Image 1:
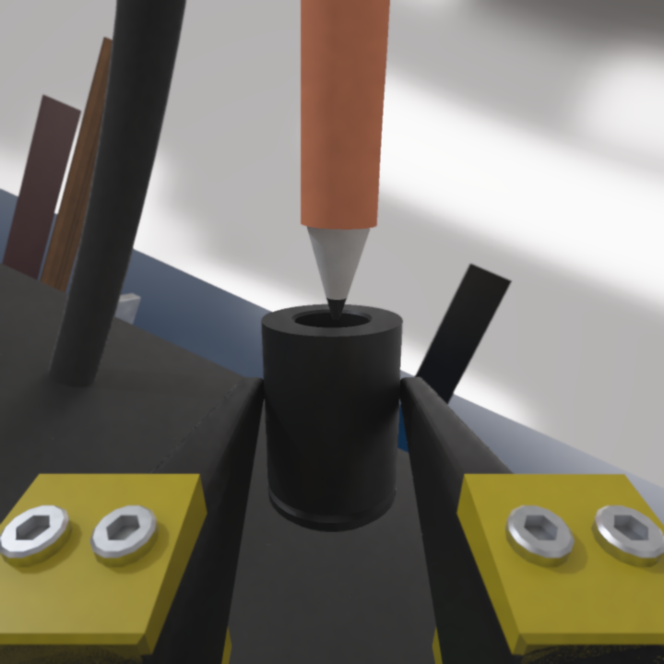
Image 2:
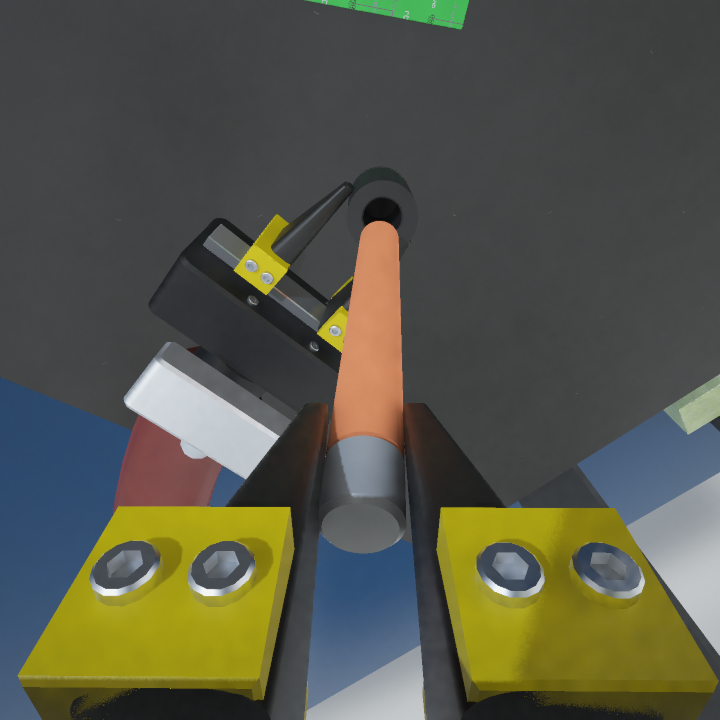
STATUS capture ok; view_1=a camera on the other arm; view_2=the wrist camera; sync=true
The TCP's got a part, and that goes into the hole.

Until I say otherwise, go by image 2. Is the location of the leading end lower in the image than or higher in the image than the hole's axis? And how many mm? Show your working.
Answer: Leading end at [380, 223], hole at [382, 218]
Gap along the axis ≈ 0.2 mm
Pushed straight in, it lands at [380, 223]
Its miss has a component of 5.2 px down in the image
Scale that way ≈ 2.67 px/mm
Offset = 5.2 / 2.67 = 1.9 mm
Answer: 1.9 mm lower
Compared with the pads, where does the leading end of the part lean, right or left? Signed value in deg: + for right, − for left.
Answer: 3
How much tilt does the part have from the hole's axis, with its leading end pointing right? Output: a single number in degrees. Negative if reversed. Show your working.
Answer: Leading end at [380, 223]
50 mm back along its center line: [376, 278]
If it were straight, that would be at [385, 263]
The difference has a component of 7.8 px left
At about 3.41 px/mm, that's 7.8 / 3.41 = 2.3 mm
Its tail end leans asin(2.3 / 50) = 3° that way, so its leading end points right
Answer: 3
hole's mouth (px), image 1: [332, 317]
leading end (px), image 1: [335, 318]
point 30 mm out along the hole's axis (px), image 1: [332, 153]
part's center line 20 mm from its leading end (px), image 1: [339, 210]
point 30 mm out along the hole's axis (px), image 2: [385, 238]
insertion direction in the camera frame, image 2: [0.01, -0.48, 0.88]
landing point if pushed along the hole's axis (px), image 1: [335, 320]
